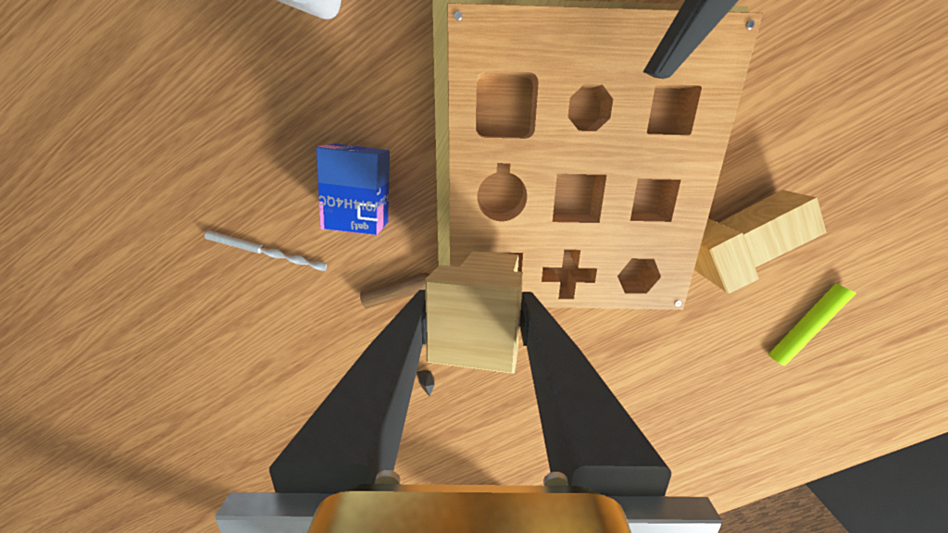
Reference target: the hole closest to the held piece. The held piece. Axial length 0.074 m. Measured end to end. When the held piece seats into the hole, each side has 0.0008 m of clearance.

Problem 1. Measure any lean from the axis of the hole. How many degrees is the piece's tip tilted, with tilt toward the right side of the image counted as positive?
10°
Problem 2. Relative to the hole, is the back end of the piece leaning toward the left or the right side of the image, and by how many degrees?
Toward the left side, 10 degrees
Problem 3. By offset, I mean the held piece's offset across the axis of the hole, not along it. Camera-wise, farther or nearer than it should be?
Nearer
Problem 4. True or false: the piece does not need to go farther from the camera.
False
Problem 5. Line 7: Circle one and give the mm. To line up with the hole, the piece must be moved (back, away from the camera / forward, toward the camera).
Back, away from the camera, 4 mm
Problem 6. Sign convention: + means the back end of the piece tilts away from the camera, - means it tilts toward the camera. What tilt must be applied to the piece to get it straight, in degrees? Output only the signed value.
+7
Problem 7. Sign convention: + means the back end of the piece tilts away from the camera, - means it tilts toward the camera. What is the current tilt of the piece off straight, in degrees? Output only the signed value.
-7
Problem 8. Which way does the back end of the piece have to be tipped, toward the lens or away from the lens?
Away from the lens
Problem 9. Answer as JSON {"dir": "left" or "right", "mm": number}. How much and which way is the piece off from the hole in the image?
{"dir": "left", "mm": 3}
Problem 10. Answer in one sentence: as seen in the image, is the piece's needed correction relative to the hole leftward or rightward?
Its needed correction is rightward.
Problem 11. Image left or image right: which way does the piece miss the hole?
Image left
